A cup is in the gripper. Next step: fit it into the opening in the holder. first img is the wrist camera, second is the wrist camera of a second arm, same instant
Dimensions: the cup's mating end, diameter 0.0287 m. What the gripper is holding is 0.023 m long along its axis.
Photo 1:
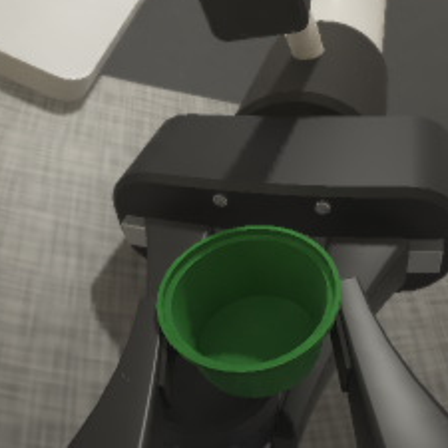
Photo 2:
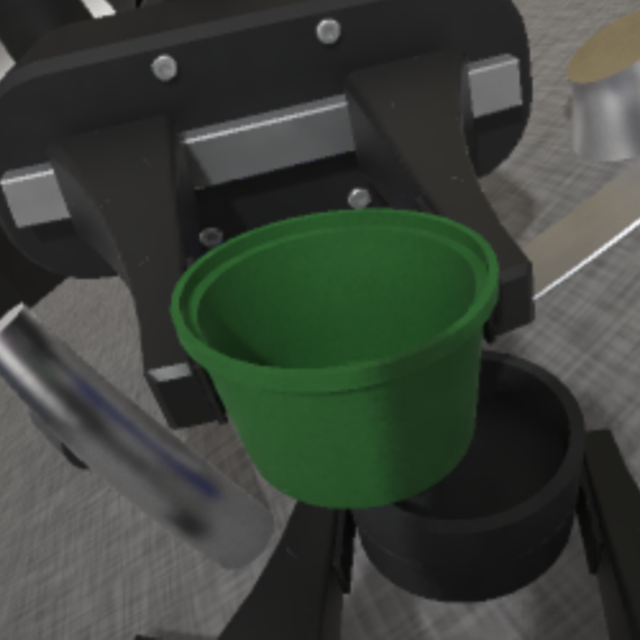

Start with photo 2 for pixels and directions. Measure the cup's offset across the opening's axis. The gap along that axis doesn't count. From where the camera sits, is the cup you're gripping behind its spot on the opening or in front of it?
In front
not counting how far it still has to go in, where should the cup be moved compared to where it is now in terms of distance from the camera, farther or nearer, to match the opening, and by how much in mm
farther, 4.7 mm
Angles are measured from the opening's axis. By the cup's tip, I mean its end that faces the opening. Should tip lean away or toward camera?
away
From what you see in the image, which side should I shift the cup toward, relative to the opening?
The right
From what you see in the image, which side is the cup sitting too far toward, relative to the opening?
The left
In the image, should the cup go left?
No
